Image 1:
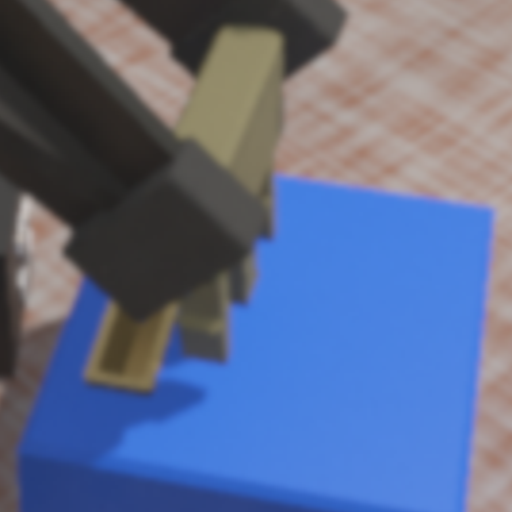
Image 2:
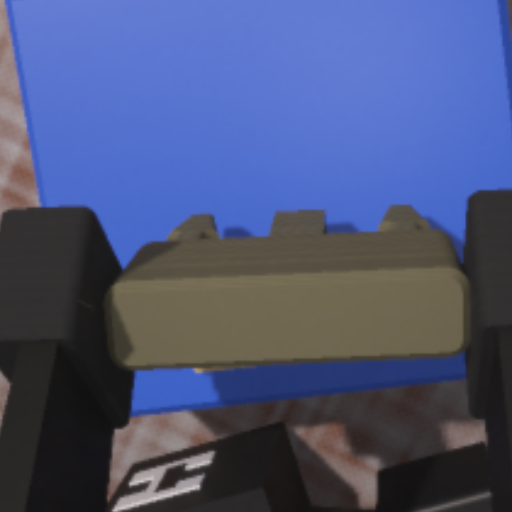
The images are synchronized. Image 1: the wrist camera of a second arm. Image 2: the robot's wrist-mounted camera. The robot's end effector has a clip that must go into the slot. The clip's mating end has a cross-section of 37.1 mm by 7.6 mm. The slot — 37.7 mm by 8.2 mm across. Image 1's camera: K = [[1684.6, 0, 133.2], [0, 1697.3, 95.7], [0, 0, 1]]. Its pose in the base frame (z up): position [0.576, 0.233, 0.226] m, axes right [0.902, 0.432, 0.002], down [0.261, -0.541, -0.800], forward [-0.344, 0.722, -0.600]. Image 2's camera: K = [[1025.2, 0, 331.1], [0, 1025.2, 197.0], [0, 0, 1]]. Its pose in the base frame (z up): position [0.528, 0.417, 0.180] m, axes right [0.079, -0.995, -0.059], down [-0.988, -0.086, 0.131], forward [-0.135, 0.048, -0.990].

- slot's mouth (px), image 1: (145, 298)
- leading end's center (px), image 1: (231, 290)
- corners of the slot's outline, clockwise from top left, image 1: (146, 223), (190, 230), (143, 380), (95, 372)
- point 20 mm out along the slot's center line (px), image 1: (145, 209)
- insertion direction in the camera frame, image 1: [0.00, 0.80, 0.60]
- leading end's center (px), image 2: (301, 234)
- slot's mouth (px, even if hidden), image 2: (316, 322)
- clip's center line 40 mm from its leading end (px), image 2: (287, 320)
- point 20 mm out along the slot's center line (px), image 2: (305, 359)
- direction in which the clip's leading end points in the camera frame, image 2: [0.01, -0.21, 0.98]
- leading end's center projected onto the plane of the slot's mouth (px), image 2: (304, 228)
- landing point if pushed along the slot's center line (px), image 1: (230, 313)
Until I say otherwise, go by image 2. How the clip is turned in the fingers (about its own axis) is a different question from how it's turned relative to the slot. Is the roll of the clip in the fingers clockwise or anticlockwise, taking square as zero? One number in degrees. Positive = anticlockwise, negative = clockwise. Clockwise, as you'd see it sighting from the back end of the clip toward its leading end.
0
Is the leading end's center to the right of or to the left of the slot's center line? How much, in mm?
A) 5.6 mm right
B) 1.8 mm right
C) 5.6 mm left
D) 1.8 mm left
D
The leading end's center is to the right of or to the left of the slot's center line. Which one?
left
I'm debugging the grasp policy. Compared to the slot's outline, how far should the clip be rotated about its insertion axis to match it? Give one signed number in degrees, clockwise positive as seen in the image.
-5°
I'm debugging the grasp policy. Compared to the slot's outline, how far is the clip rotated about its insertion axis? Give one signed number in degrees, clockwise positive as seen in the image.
5°
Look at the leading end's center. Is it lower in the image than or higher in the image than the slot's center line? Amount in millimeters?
higher, 15.0 mm
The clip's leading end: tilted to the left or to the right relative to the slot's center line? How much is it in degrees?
left, 3°
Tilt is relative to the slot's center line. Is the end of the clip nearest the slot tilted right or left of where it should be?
left
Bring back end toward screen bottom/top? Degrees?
Toward screen top, 4°
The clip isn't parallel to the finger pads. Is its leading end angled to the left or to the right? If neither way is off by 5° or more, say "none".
none
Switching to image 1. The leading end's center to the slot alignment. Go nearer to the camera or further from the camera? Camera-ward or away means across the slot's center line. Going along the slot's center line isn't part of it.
further
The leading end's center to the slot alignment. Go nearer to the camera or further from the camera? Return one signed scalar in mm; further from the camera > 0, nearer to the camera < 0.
+3.0
